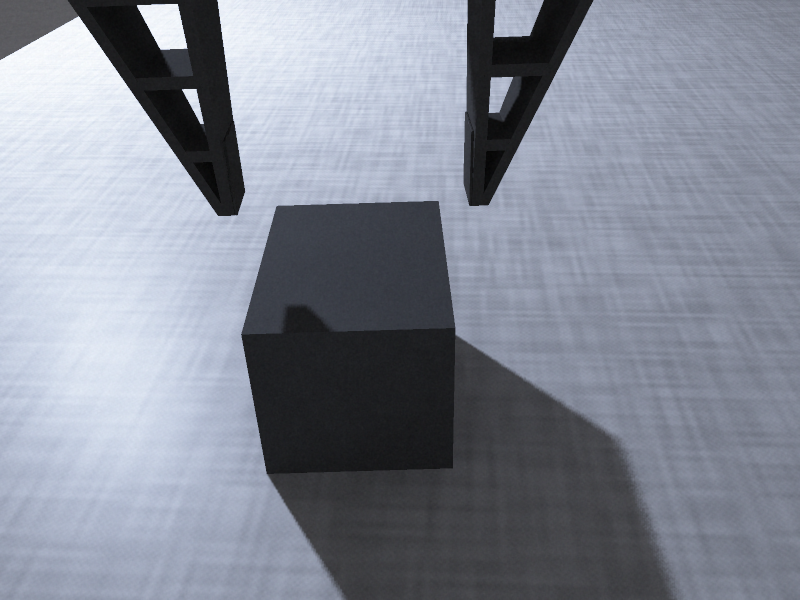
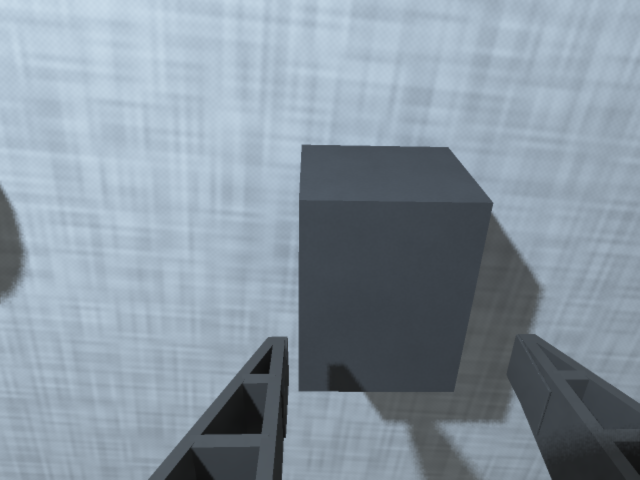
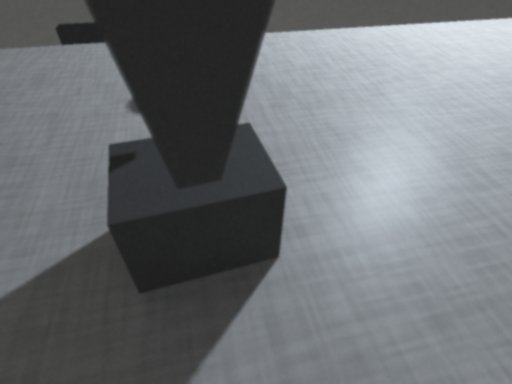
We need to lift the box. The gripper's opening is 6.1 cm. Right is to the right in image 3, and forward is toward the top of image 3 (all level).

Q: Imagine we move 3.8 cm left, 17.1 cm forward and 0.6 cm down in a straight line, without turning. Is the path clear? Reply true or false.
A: true
